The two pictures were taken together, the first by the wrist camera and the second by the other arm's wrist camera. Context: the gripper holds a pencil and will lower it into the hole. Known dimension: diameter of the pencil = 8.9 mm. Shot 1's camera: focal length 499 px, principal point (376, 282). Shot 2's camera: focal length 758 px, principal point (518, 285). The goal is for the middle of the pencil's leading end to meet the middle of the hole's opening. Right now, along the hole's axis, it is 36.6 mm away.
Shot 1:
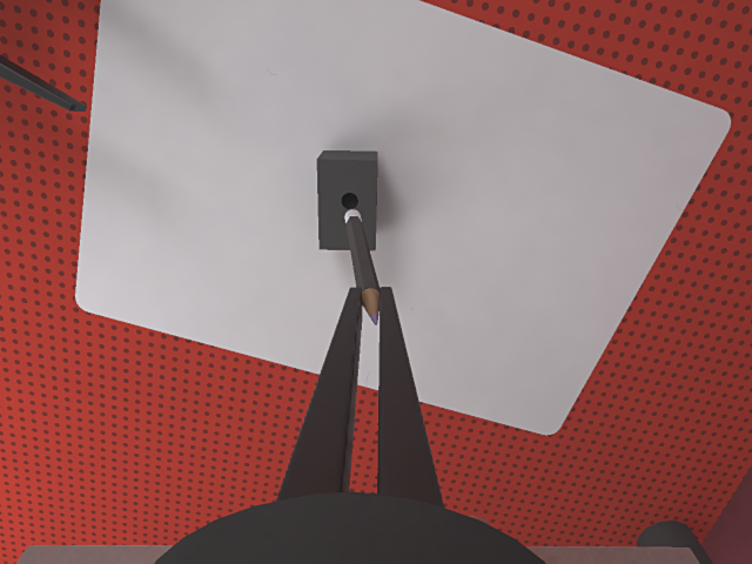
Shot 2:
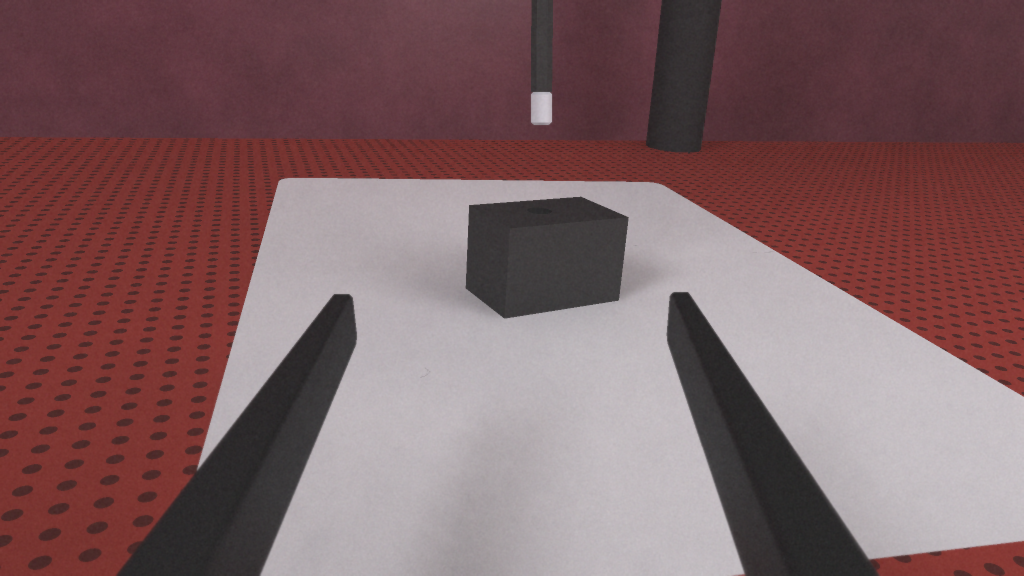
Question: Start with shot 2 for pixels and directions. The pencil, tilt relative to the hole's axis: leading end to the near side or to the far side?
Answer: Near side
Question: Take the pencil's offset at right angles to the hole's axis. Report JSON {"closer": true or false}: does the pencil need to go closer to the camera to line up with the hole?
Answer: {"closer": true}
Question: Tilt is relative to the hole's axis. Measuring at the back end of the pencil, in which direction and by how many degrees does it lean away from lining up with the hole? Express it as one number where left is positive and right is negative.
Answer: +3.8°
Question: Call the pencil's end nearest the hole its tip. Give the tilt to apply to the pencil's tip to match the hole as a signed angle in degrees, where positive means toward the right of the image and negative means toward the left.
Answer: -3.8°
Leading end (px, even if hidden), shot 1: (352, 216)
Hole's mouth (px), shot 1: (349, 201)
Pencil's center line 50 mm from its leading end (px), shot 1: (358, 243)
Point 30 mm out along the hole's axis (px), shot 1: (346, 213)
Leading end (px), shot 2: (541, 124)
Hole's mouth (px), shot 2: (539, 210)
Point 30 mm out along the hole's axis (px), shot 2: (544, 141)
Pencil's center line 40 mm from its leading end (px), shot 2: (542, 24)
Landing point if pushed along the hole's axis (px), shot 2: (535, 208)
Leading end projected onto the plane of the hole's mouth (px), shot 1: (355, 201)
